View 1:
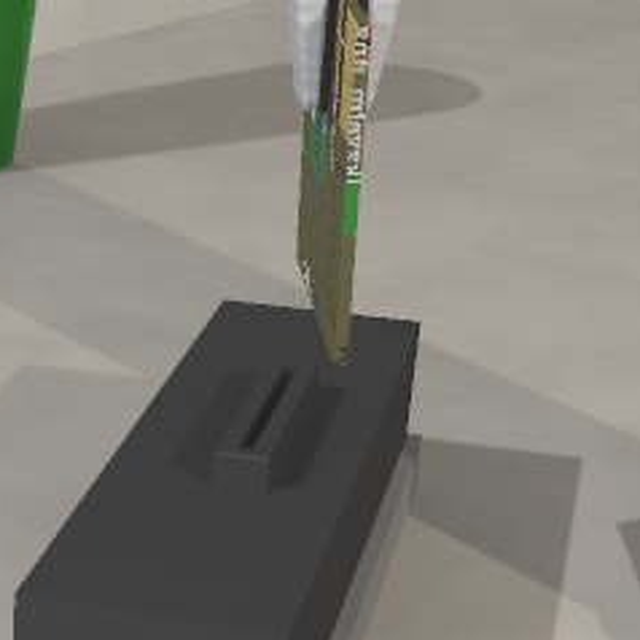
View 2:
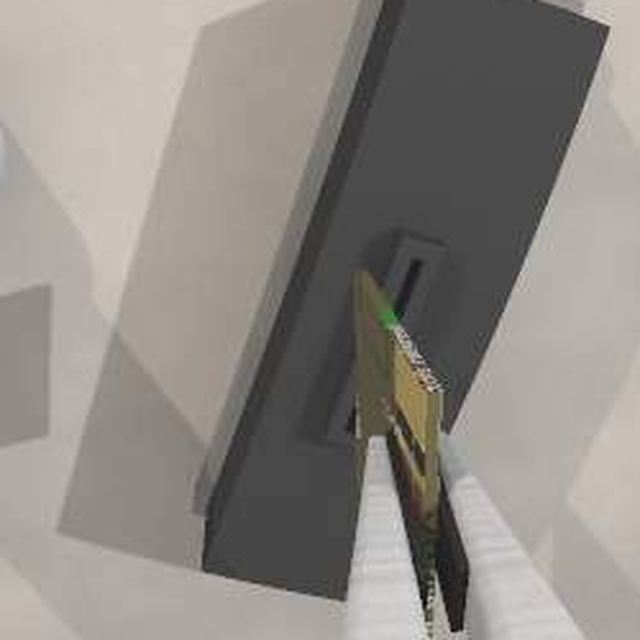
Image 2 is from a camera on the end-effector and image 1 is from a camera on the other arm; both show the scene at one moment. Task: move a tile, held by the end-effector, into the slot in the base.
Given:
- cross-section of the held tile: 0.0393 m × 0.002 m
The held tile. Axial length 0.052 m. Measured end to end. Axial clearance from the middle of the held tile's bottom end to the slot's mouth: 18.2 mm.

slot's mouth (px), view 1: (269, 405)
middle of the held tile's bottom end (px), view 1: (320, 309)
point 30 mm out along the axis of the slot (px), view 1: (285, 229)
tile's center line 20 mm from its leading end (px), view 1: (327, 192)
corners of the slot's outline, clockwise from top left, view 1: (284, 365), (297, 367), (252, 449), (237, 447)
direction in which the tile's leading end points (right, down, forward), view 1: [0.05, 0.81, 0.58]
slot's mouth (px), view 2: (382, 350)
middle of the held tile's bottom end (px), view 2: (361, 377)
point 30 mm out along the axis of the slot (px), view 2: (405, 435)
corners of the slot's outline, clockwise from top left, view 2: (412, 257), (424, 261), (354, 435), (343, 432)
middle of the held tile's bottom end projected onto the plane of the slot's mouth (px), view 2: (351, 330)
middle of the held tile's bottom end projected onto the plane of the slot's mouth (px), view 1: (309, 416)
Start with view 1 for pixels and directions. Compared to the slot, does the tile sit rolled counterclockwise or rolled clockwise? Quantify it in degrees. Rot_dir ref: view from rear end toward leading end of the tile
19° counterclockwise
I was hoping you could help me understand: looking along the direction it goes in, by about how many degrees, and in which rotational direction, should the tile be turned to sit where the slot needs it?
19° clockwise
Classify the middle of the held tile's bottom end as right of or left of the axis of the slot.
right
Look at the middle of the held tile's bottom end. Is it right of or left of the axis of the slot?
right
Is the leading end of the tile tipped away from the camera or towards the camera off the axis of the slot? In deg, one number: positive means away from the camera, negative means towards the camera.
8
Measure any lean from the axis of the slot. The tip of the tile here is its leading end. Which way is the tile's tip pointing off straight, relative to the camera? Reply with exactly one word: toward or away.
away
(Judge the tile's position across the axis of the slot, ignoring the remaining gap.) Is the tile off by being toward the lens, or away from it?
Toward the lens, 4 mm.
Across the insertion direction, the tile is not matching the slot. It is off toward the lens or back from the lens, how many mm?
Toward the lens, 4 mm.
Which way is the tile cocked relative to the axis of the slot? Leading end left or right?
right
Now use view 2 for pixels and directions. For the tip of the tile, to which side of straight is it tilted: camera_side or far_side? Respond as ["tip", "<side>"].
["tip", "far_side"]
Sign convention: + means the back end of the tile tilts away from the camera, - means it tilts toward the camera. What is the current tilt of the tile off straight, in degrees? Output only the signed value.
-7
